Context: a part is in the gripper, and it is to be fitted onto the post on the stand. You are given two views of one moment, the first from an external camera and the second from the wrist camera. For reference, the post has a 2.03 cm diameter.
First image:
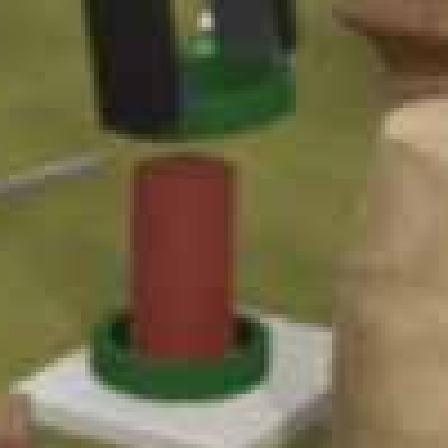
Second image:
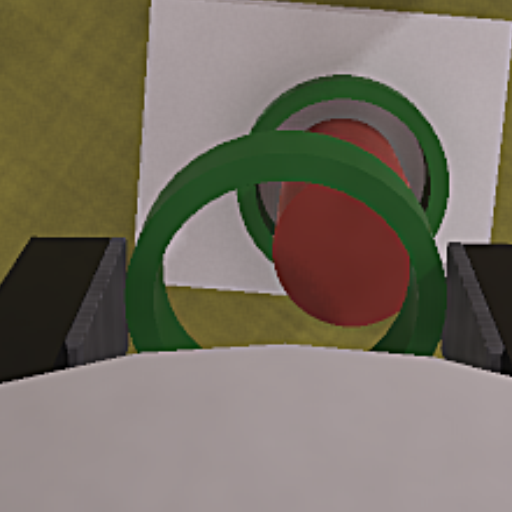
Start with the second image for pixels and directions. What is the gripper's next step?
Swing the part's back end 9° toward the camera, pivoting on its leading end. Move the part 8.0 mm right. Then guide it straight on.
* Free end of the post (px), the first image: [183, 169]
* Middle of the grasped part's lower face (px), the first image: [205, 116]
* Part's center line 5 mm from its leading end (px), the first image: [202, 91]
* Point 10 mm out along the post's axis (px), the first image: [184, 120]
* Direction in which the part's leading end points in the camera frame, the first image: [0.15, 0.92, 0.37]
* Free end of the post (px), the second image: [351, 250]
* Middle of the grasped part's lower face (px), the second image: [286, 271]
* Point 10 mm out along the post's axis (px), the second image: [355, 278]
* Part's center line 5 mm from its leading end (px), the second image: [286, 292]
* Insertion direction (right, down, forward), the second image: [0.01, -0.11, 0.99]
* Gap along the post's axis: 8.6 mm
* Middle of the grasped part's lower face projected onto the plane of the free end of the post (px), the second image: [288, 248]
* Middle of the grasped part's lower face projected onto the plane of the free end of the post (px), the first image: [204, 158]
